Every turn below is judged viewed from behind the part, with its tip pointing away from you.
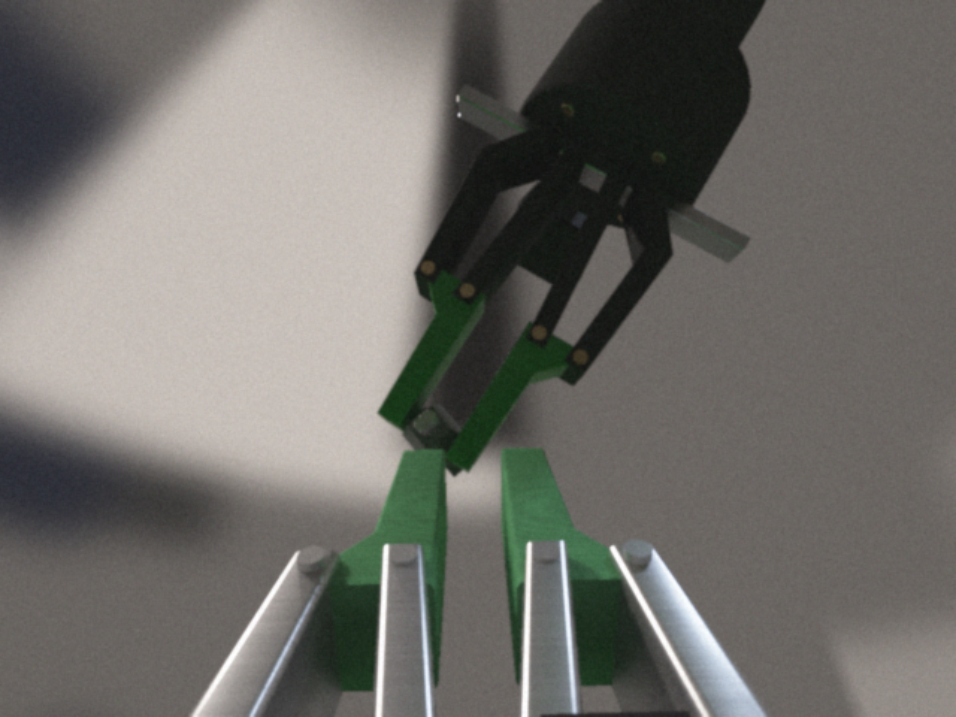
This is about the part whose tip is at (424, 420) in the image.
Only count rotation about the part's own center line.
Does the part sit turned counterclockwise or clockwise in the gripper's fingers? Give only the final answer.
counterclockwise
